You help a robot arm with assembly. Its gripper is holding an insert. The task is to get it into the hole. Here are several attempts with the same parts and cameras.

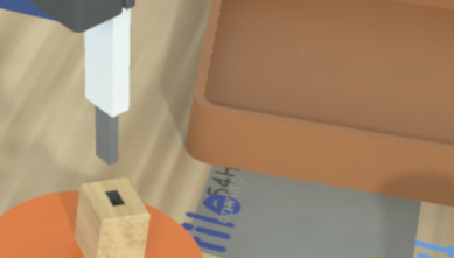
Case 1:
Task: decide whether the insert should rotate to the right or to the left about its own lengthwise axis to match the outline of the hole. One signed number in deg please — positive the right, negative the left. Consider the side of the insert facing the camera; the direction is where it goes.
-19

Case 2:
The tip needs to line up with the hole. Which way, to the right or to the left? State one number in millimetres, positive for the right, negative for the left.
2

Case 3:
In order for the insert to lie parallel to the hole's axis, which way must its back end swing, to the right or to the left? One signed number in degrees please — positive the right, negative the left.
5

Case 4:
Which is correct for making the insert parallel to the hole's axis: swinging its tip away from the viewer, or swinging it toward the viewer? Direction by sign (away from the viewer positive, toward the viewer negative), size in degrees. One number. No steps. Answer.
-3

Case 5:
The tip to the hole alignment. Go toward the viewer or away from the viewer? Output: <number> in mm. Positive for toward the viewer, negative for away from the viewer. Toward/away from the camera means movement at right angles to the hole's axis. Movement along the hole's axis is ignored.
-1

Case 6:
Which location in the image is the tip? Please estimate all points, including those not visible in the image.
[106, 158]

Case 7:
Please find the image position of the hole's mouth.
[114, 198]

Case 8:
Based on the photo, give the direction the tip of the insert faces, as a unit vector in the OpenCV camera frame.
[0.05, 0.78, 0.62]

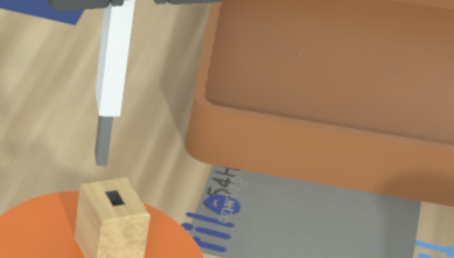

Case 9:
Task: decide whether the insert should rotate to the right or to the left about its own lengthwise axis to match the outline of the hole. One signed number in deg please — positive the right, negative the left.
15

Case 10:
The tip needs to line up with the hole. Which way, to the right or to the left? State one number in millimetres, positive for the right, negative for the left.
4

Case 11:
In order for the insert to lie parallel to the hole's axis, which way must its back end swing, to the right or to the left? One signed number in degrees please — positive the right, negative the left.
0

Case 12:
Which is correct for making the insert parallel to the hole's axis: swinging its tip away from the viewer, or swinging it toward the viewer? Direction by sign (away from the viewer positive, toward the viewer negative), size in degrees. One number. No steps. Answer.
0

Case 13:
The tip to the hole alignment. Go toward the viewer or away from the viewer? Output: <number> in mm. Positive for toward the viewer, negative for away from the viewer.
0

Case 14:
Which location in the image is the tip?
[100, 159]

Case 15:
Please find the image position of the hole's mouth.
[114, 198]

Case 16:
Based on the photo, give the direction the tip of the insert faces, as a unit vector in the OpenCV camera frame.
[-0.05, 0.80, 0.60]

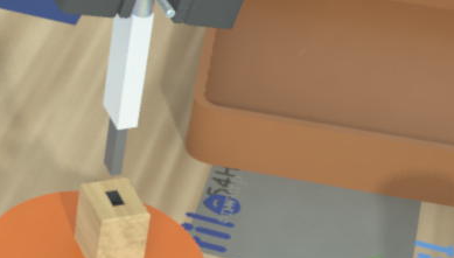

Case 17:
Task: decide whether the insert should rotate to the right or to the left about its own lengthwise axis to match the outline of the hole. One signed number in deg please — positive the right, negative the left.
0

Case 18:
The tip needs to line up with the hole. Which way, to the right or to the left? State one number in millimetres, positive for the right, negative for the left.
1

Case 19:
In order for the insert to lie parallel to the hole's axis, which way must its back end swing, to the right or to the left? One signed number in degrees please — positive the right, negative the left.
-1

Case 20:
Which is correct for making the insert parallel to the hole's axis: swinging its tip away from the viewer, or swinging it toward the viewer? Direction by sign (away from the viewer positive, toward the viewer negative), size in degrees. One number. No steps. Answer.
-3

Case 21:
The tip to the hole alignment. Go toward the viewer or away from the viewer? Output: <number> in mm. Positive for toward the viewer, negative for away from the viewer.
0

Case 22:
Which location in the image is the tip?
[112, 168]

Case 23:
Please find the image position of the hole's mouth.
[114, 198]

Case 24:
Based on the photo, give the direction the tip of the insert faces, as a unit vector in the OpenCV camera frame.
[-0.06, 0.77, 0.63]

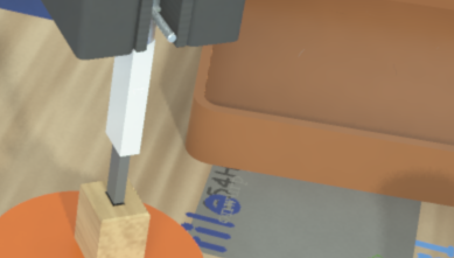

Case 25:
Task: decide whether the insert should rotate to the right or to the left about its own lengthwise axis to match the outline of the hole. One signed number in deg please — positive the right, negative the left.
0

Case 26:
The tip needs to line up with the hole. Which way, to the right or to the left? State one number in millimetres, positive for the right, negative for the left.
0

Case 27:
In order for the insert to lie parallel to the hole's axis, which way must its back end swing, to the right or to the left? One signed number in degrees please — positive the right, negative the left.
0

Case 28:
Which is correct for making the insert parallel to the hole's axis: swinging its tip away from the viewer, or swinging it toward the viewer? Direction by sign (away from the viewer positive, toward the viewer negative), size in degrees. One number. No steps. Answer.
0

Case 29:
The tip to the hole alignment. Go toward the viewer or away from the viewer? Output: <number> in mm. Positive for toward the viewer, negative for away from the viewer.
0

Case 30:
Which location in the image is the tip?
[115, 196]

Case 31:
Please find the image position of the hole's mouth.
[114, 198]

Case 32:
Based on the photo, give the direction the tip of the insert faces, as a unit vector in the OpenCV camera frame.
[-0.05, 0.80, 0.59]

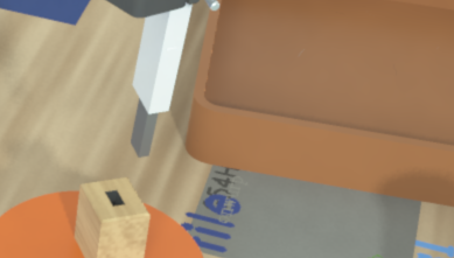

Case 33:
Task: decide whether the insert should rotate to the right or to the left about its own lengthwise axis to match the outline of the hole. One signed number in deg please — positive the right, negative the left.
-1

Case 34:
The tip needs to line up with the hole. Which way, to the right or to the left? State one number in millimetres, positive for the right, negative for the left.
-3

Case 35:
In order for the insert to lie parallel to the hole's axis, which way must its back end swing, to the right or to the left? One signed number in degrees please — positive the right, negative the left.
-3

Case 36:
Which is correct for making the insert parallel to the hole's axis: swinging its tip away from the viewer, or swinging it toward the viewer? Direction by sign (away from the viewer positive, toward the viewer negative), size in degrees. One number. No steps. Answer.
-8

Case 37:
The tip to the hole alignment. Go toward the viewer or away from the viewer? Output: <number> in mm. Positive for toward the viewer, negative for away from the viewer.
-5

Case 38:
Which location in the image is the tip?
[139, 149]

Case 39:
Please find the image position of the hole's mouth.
[114, 198]

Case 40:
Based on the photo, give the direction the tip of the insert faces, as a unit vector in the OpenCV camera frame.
[-0.08, 0.71, 0.70]

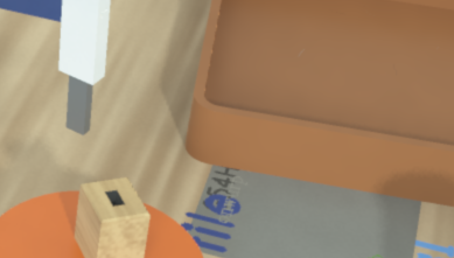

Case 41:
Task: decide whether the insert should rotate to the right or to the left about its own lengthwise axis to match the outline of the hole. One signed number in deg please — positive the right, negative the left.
-36

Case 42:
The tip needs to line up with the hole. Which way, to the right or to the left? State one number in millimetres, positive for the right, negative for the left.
8

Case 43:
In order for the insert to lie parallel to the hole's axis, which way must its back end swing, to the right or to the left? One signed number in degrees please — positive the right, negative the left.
2

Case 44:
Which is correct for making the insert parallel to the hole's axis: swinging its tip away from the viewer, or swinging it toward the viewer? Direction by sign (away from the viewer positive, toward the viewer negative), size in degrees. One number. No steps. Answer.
-1

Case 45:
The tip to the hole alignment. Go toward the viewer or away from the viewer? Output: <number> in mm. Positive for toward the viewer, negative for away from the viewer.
4

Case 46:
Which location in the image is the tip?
[77, 129]

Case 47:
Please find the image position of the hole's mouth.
[114, 198]

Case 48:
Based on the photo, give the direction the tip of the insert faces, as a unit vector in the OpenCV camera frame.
[-0.02, 0.80, 0.60]

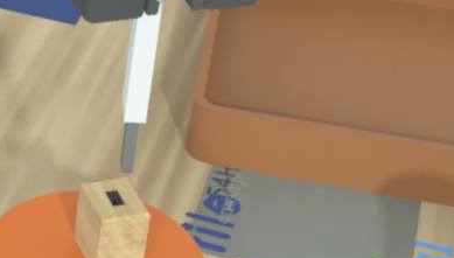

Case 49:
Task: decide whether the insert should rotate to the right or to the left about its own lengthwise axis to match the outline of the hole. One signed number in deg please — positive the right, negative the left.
19

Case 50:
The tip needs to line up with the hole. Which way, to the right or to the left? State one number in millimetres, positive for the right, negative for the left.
-1

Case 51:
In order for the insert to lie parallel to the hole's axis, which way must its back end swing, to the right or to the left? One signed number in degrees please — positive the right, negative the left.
0

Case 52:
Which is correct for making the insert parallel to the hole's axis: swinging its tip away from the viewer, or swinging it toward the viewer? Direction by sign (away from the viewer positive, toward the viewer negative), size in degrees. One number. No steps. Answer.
0

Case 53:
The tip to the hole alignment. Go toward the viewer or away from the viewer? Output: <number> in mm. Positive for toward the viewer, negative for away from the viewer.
-4

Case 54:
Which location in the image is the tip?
[126, 166]

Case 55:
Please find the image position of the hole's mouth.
[114, 198]

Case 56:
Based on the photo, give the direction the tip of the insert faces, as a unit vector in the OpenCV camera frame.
[-0.05, 0.80, 0.59]

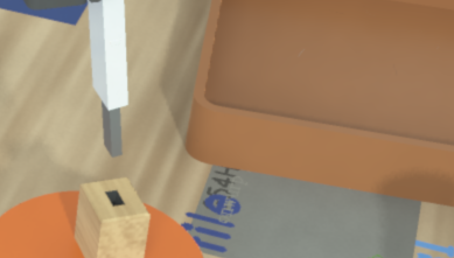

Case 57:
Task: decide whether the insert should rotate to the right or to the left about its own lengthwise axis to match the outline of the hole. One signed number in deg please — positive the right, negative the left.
-1

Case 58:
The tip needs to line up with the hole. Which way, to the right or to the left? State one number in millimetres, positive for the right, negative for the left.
1

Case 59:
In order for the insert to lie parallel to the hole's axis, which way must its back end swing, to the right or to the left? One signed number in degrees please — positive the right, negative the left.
8

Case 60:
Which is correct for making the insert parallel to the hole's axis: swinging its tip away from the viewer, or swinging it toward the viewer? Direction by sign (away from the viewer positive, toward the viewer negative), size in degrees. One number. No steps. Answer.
-4

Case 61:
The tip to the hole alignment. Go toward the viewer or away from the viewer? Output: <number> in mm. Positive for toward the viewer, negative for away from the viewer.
-1

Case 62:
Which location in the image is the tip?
[113, 150]

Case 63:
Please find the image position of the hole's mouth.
[114, 198]

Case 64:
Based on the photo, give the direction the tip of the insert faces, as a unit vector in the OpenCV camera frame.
[0.09, 0.77, 0.63]
